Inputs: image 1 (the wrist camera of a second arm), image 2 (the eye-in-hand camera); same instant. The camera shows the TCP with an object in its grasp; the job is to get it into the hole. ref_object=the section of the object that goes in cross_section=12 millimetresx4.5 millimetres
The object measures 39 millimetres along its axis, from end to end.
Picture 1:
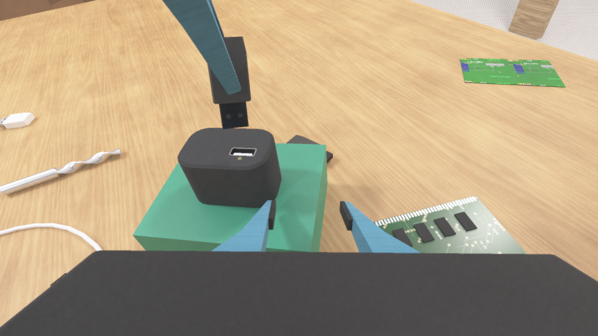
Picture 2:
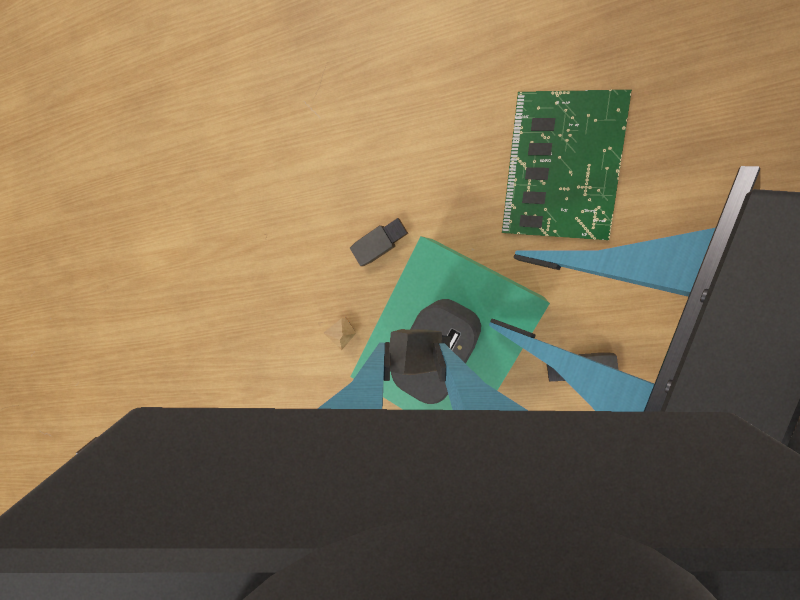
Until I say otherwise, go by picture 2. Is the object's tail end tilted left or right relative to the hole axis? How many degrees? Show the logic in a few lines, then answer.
Leading end at (445, 348)
30 mm back along its center line: (409, 351)
If it were straight, that would be at (432, 366)
The difference has a component of 24.4 px left
At about 2.58 px/mm, that's 24.4 / 2.58 = 9.5 mm
Its tail end leans asin(9.5 / 30) = 18° that way, so its leading end points right
Answer: 18° left
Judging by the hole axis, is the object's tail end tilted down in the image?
No
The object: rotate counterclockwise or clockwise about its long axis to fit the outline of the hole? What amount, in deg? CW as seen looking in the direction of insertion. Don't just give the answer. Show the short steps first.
Across its leading end, its midline runs from (444, 362) to (446, 335)
Matched to the hole, that would run from (439, 360) to (451, 337)
So it's rolled about 25° counterclockwise
Answer: 25° clockwise
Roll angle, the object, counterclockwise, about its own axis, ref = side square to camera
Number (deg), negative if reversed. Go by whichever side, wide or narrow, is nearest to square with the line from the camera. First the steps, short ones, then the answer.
Across its leading end, its midline runs from (444, 362) to (446, 335)
Square to the camera, that would run from (446, 362) to (444, 335)
So it's rolled about 12° clockwise
Answer: -12
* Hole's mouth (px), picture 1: (242, 151)
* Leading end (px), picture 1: (235, 126)
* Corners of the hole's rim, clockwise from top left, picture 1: (232, 148), (256, 149), (253, 155), (229, 154)
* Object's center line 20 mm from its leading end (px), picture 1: (229, 82)
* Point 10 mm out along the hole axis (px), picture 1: (238, 136)
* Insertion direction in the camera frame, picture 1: [0.09, 0.71, 0.70]
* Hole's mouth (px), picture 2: (450, 341)
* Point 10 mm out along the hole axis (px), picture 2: (447, 346)
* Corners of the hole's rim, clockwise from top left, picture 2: (451, 328), (460, 333), (448, 355), (439, 350)
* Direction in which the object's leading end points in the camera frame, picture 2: [0.55, 0.07, 0.83]
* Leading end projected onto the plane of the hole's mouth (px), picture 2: (450, 341)
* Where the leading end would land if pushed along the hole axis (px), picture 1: (243, 151)
